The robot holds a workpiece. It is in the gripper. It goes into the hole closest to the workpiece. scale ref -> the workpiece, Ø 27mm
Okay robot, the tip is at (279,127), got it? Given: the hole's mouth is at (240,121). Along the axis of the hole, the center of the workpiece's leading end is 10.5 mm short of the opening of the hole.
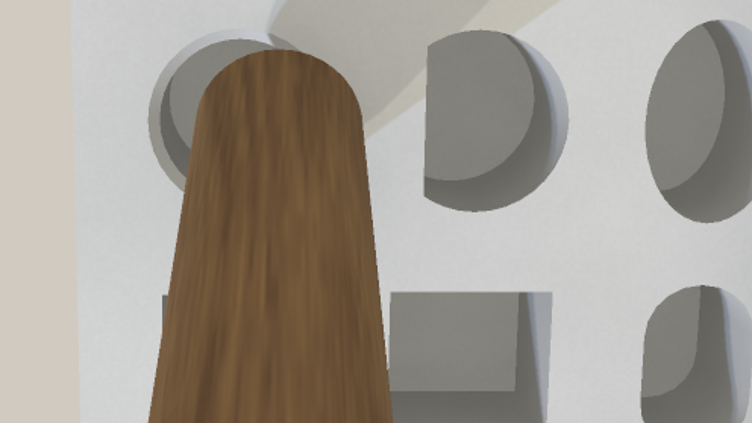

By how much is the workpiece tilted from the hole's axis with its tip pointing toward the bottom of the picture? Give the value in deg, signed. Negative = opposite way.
-16

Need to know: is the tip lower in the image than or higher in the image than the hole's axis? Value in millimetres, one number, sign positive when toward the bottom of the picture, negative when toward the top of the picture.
-0.3

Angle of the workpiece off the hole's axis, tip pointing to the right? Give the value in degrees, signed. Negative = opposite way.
+2

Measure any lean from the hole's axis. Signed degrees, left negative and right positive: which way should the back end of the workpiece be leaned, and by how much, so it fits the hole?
+2°

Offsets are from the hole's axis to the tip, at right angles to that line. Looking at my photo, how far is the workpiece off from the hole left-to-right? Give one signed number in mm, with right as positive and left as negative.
+6.4 mm

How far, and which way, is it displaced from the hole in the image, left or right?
6.4 mm right

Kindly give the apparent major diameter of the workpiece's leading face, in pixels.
167 px

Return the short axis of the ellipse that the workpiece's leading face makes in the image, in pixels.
152 px

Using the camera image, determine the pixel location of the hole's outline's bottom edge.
(240,200)

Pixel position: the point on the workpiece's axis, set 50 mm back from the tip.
(274,282)

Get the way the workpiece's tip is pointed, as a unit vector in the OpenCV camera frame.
[0.02, -0.47, 0.89]

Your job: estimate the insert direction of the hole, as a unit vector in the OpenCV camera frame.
[-0.01, -0.21, 0.98]

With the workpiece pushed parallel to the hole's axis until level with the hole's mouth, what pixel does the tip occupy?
(278,119)

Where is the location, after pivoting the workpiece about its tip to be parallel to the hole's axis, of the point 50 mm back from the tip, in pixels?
(285,182)

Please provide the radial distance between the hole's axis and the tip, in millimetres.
6.4 mm
